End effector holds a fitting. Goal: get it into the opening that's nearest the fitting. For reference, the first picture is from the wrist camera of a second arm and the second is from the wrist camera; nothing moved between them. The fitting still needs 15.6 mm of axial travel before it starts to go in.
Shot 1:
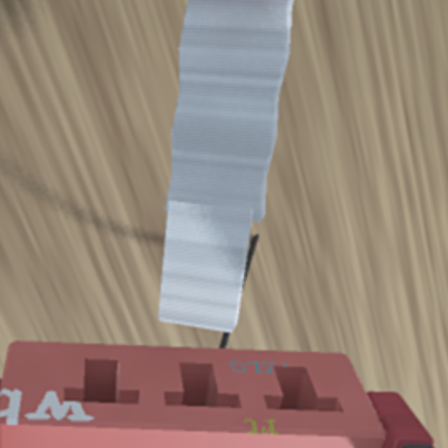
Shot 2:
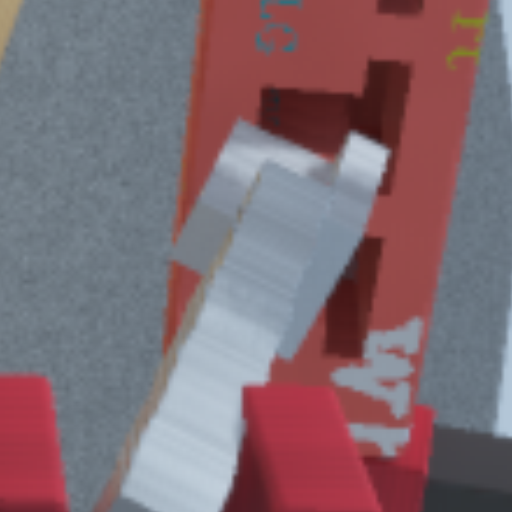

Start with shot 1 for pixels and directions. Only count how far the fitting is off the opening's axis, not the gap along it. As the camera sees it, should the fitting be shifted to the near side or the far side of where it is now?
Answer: the near side

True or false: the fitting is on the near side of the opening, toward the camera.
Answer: False

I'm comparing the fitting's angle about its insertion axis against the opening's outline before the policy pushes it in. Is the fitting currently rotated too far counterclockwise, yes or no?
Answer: No.

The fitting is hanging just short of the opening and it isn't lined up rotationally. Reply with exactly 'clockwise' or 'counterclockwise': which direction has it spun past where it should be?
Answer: clockwise

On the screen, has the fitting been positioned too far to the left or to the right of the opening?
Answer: It has been positioned too far to the left.

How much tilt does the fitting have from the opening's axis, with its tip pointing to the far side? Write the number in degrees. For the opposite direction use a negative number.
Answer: -9

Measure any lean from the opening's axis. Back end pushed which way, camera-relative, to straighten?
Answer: Toward the camera.

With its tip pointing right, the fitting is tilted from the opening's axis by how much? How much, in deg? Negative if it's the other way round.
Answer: 2

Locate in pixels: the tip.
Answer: (202, 314)

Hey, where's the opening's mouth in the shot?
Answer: (199, 383)

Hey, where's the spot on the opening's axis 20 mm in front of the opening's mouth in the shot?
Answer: (211, 308)

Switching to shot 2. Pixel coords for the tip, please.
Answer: (290, 175)

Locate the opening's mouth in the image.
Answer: (329, 123)

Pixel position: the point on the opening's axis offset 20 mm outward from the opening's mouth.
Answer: (335, 188)

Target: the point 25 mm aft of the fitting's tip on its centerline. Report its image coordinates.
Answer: (254, 261)

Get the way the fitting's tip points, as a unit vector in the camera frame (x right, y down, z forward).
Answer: [0.34, -0.43, 0.84]

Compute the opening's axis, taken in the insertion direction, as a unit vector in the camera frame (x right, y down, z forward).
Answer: [0.18, -0.45, 0.87]

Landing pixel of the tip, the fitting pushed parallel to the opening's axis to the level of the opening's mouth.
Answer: (288, 126)

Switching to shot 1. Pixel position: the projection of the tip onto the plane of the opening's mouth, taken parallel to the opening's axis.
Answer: (193, 371)
